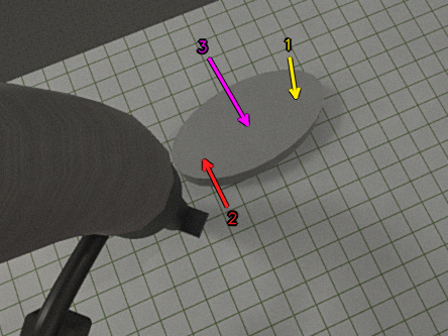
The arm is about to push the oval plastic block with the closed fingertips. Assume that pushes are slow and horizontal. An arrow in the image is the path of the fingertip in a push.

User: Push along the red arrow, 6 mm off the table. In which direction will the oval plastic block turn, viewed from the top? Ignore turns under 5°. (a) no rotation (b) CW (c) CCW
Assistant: b
